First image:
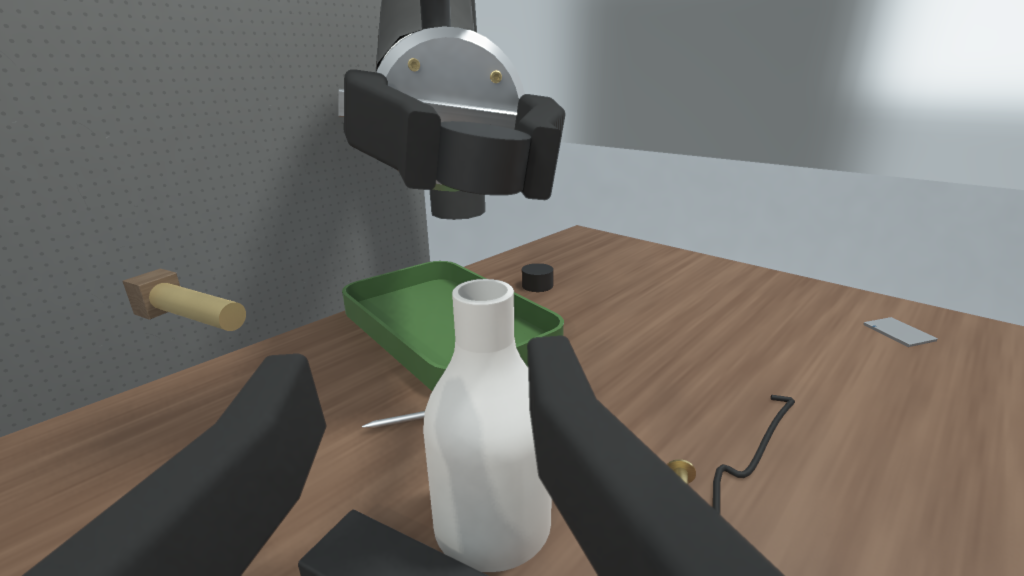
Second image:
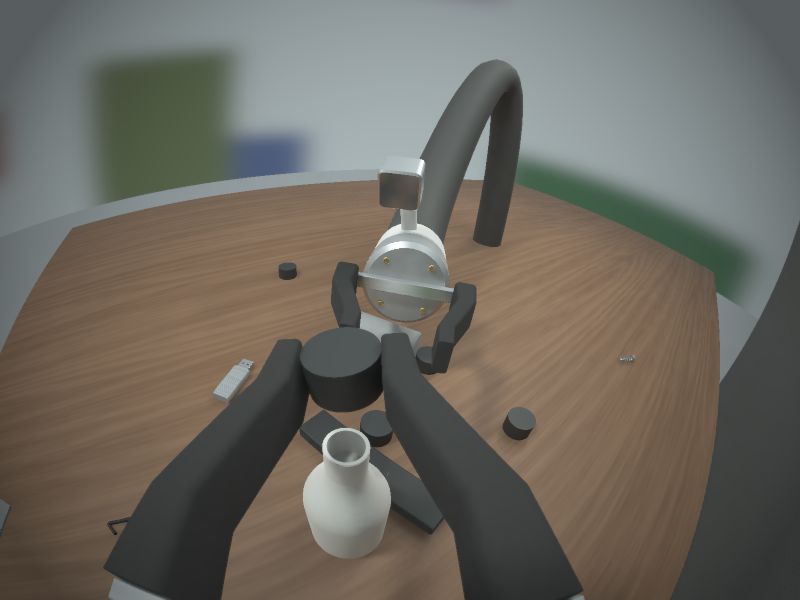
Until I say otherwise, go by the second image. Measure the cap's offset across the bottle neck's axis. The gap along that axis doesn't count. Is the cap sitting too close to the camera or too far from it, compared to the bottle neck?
Too far
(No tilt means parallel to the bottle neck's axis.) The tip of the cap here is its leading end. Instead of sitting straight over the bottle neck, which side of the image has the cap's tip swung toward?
Right
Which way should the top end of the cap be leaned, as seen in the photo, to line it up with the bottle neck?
Right
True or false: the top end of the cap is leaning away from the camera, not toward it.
True
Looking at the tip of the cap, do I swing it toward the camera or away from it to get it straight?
Away
